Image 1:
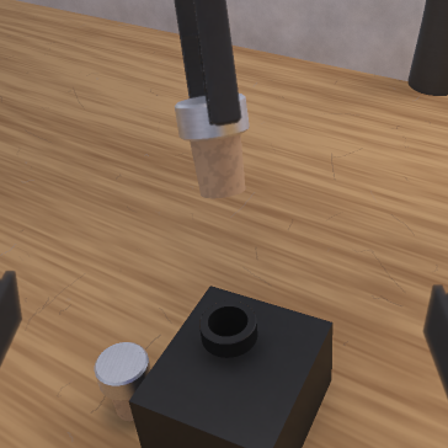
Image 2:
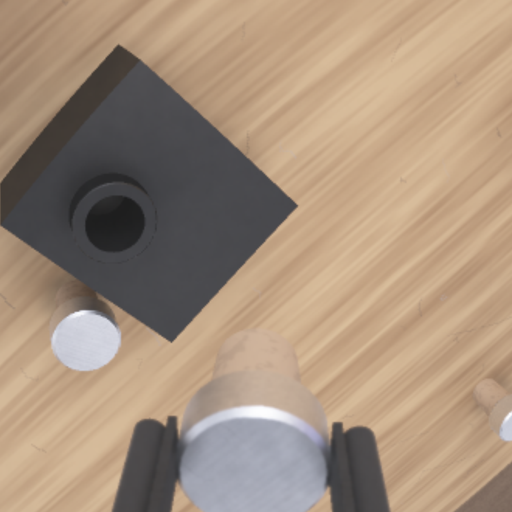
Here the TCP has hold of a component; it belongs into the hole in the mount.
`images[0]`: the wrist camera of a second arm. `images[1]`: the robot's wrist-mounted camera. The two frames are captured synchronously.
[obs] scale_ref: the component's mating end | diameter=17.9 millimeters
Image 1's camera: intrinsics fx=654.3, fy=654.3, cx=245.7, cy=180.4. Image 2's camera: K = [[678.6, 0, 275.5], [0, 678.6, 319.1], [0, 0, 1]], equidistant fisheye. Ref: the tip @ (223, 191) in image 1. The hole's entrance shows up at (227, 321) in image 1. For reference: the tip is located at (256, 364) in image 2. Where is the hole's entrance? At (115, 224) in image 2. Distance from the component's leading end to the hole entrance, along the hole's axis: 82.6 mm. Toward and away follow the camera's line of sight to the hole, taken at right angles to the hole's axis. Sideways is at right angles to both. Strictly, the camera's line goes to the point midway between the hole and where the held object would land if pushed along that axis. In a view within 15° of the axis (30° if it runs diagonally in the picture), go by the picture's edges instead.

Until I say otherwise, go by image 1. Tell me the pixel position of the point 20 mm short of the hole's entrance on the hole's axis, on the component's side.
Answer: (224, 289)
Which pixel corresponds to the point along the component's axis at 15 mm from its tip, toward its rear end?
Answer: (217, 151)
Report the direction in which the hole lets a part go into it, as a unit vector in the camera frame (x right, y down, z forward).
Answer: [0.06, 0.81, 0.58]
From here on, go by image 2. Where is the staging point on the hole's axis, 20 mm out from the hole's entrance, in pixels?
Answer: (126, 250)
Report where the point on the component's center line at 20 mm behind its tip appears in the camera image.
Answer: (254, 423)
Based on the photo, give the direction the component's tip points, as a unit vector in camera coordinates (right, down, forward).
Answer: [-0.01, -0.46, 0.89]
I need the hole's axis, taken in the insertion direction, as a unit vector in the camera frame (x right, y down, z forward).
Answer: [-0.37, -0.48, 0.80]
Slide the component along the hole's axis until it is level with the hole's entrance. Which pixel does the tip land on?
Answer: (162, 217)
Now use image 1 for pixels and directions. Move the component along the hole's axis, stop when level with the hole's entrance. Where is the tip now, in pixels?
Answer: (239, 344)
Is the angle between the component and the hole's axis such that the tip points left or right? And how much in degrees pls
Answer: 2 deg right
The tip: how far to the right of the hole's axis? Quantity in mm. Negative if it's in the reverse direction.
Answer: +4
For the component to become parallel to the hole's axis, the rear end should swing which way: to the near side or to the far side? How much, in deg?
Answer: 21 deg to the near side
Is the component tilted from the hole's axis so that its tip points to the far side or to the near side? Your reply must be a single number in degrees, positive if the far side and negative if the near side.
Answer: -21
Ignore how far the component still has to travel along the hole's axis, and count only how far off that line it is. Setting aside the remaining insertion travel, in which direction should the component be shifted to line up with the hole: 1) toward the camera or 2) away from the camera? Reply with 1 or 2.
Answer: 2
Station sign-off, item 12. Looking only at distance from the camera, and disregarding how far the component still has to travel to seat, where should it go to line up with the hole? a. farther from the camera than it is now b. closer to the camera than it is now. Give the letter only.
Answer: a
